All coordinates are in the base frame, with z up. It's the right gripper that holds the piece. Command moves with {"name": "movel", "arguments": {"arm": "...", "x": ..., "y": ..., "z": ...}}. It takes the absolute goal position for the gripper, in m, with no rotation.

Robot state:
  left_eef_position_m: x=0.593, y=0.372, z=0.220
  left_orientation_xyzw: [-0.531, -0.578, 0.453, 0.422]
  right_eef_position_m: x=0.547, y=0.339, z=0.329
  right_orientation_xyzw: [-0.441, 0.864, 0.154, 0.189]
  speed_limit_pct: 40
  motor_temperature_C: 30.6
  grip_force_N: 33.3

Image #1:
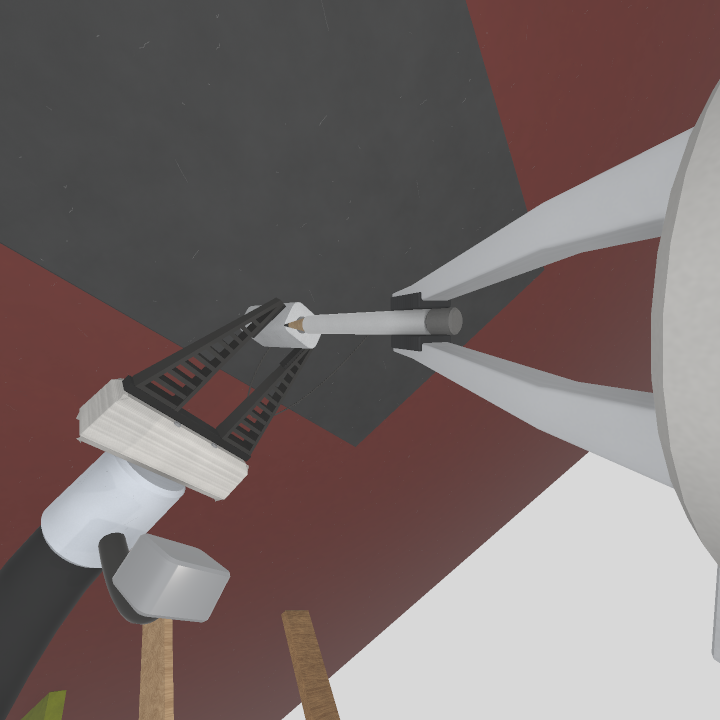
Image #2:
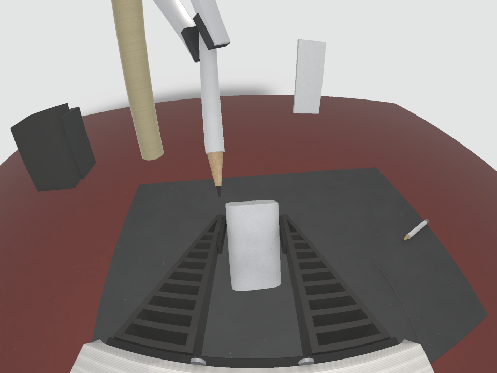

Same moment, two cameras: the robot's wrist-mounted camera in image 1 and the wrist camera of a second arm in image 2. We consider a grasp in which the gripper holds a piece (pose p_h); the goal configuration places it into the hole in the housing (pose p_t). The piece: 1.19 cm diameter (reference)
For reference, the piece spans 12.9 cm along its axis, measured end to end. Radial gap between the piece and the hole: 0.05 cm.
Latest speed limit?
40%
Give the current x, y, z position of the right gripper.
x=0.547, y=0.339, z=0.329
